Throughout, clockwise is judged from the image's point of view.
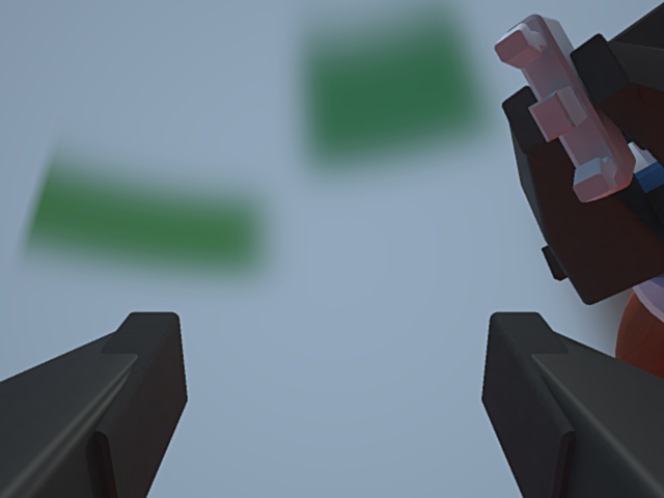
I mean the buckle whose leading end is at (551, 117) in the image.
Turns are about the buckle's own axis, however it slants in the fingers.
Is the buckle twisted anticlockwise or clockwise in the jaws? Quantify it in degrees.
4.2° clockwise
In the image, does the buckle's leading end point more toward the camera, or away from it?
toward
